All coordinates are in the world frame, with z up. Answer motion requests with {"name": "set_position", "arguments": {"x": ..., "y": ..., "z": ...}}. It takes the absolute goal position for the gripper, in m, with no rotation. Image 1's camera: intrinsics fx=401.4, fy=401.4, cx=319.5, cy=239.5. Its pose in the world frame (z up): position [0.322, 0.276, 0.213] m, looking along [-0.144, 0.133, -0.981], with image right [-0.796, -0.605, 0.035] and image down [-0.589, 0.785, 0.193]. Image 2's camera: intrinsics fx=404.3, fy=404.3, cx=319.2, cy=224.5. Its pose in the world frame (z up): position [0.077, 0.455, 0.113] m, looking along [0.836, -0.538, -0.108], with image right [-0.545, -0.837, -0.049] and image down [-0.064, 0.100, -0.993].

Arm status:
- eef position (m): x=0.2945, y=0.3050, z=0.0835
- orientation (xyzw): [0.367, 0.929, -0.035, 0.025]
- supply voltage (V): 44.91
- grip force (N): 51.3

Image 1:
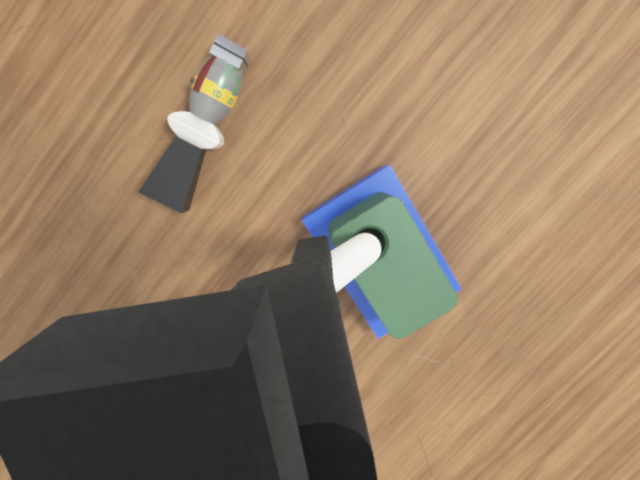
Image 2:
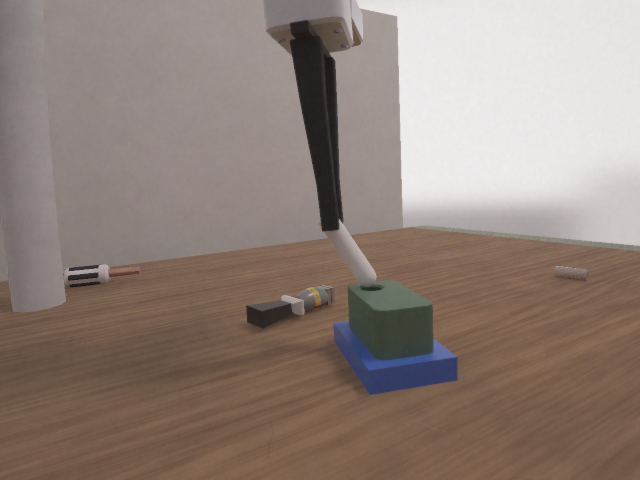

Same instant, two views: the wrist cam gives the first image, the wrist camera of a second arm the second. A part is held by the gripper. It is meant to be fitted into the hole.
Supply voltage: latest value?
44.91 V
